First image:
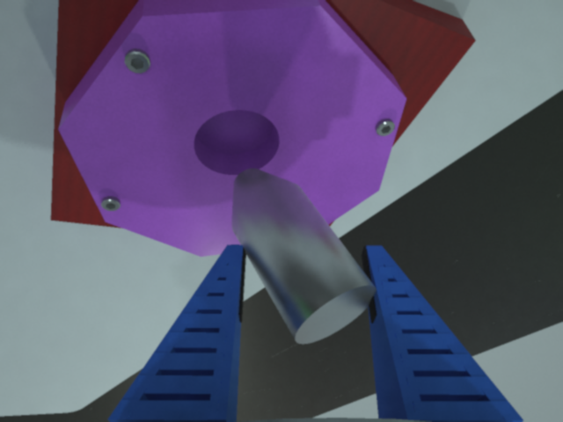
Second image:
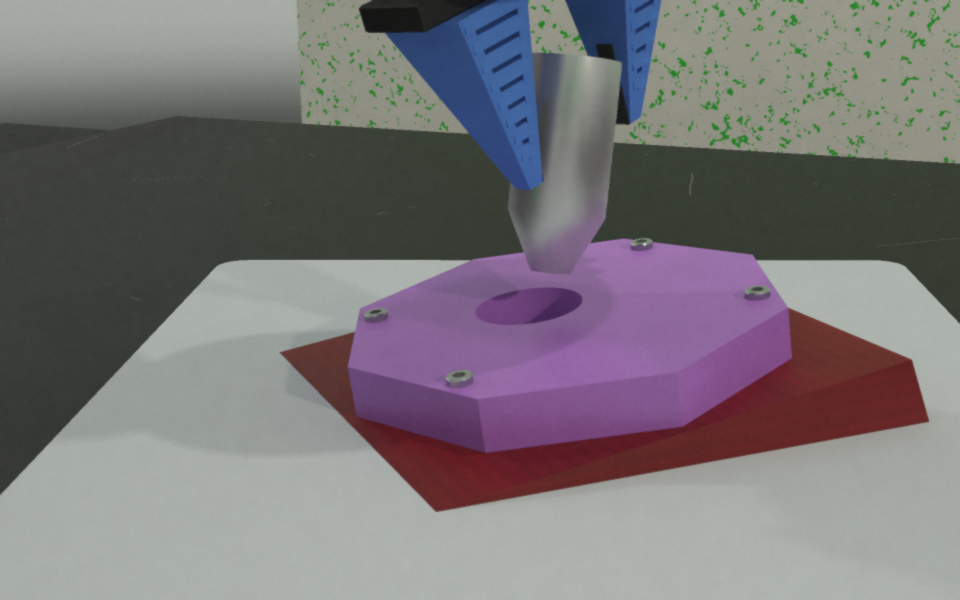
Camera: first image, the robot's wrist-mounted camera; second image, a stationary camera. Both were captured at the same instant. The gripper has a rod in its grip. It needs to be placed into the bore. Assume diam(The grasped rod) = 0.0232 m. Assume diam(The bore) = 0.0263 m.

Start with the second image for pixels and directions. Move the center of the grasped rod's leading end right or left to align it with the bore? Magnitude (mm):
Left, 6.2 mm

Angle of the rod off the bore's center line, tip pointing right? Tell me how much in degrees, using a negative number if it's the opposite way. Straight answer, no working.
-13

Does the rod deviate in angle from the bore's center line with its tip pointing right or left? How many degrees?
Left, 13°

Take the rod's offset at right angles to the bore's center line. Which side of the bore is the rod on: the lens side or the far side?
the lens side

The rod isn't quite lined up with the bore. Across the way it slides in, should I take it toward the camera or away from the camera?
away

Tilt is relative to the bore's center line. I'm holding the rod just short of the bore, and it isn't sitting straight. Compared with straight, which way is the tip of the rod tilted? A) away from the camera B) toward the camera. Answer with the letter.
B

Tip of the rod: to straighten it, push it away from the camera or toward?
Away

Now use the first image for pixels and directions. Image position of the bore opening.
(237, 145)

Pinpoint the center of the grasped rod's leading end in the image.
(247, 180)

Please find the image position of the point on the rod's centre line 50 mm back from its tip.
(336, 314)

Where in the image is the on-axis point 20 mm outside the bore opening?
(244, 193)

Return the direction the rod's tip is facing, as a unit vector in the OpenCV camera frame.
[-0.47, -0.69, 0.54]

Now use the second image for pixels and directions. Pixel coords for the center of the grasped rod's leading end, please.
(550, 272)

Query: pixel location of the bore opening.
(528, 305)

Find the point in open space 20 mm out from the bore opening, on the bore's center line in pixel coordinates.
(517, 226)

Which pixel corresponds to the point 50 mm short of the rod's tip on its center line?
(572, 59)

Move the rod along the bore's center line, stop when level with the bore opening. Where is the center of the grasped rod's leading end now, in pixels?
(554, 306)

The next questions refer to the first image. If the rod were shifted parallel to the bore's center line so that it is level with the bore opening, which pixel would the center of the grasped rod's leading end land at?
(244, 160)

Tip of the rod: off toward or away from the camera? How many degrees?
Toward, 2°
